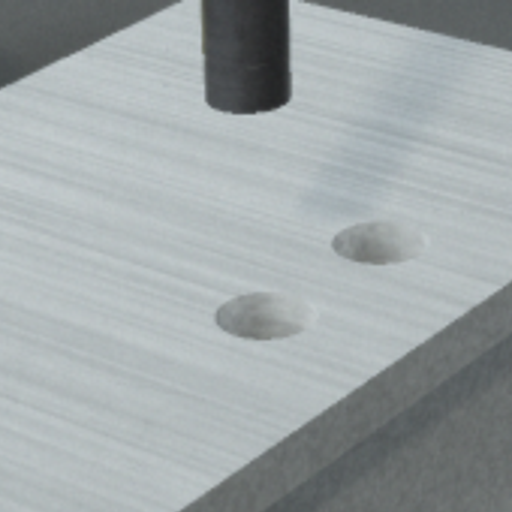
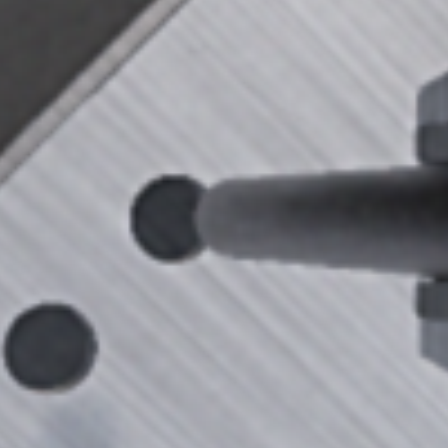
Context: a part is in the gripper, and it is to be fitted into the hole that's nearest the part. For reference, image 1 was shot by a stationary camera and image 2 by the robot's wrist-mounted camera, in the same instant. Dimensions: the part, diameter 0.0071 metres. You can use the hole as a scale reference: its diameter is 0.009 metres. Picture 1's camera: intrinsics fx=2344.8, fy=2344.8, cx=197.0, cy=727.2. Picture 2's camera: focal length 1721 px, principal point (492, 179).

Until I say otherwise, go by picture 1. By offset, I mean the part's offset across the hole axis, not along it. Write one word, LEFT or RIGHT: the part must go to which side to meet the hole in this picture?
RIGHT
